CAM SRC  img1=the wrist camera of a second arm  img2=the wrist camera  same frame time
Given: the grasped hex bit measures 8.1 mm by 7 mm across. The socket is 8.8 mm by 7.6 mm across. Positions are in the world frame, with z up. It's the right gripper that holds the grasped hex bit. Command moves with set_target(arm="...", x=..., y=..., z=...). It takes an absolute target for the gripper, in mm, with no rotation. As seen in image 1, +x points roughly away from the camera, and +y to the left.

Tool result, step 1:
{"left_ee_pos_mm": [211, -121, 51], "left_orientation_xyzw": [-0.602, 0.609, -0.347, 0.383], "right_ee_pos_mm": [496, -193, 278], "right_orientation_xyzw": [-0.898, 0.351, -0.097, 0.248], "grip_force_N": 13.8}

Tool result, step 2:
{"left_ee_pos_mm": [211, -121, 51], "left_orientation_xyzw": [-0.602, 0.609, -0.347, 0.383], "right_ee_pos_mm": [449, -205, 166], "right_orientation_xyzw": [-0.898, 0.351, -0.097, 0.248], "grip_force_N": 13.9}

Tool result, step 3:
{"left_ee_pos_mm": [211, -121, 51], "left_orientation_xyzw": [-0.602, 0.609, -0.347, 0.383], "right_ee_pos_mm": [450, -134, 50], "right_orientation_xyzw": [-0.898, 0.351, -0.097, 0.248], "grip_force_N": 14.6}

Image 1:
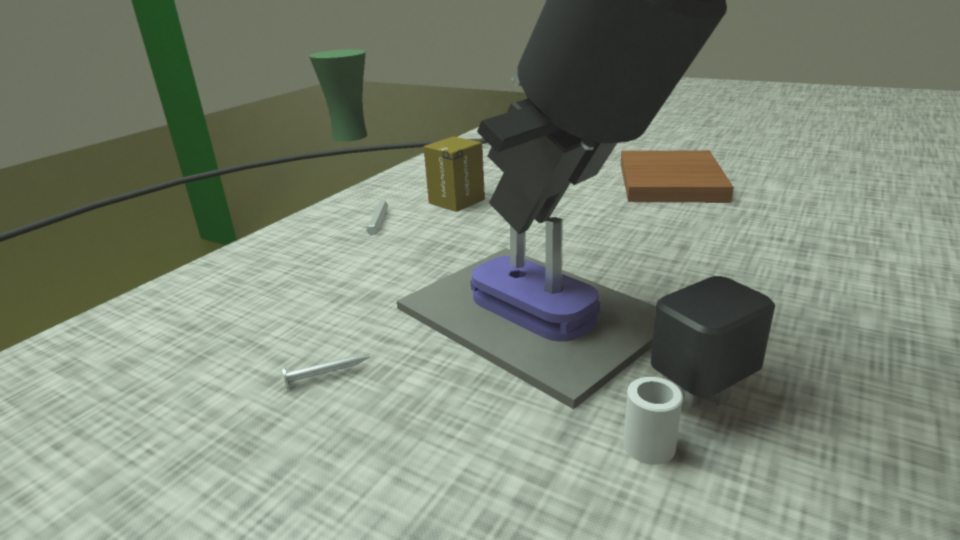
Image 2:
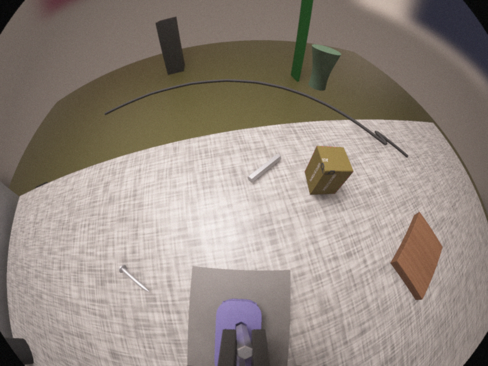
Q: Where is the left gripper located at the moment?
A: [211, -121, 51]

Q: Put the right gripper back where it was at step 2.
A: set_target(arm="right", x=449, y=-205, z=166)
